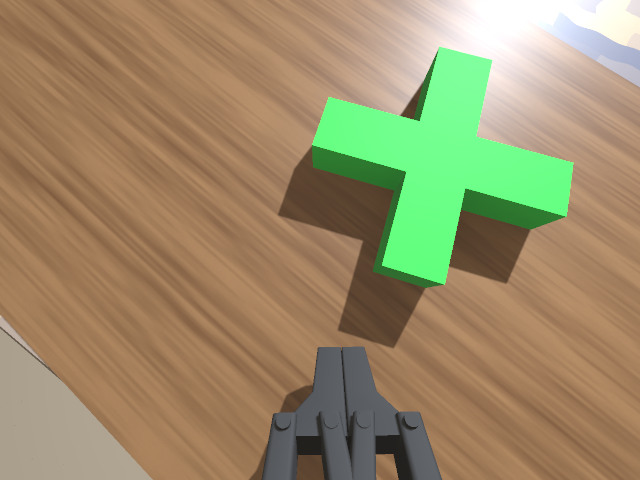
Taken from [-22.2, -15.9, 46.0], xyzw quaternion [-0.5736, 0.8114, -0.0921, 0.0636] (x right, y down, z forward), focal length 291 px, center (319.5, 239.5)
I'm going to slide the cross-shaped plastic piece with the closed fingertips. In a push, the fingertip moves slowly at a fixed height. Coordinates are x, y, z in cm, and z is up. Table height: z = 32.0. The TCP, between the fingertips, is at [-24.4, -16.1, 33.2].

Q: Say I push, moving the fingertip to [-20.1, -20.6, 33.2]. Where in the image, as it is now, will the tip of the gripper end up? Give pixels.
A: [401, 227]

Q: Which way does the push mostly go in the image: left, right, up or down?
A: up

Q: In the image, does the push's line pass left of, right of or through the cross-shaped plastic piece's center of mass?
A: Through it

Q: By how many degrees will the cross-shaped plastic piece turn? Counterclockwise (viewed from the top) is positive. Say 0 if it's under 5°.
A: 0

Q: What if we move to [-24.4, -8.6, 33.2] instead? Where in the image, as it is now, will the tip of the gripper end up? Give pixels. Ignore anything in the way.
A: [162, 425]

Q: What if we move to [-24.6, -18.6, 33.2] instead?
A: [398, 338]
